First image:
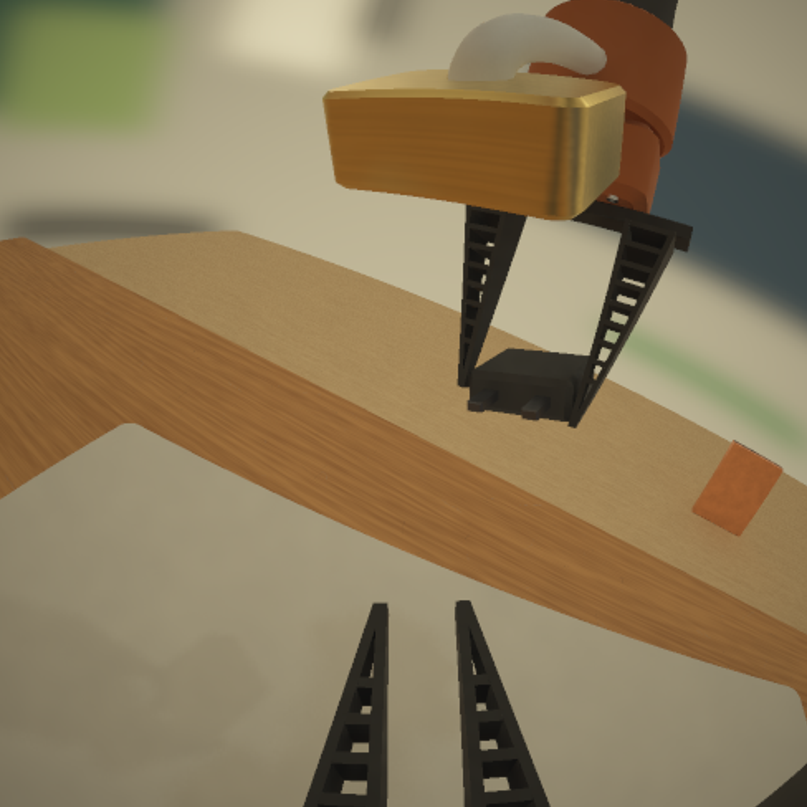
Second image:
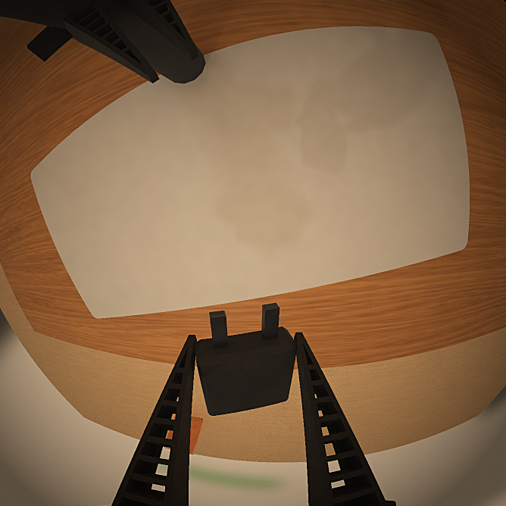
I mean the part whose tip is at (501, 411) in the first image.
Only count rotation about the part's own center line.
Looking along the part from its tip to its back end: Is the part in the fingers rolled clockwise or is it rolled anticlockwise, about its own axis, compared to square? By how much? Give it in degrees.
anticlockwise, 13°

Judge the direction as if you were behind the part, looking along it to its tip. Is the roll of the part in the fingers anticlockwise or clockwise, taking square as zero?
clockwise

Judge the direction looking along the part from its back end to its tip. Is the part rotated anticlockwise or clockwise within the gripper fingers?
clockwise

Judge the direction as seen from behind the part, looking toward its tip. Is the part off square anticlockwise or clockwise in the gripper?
clockwise
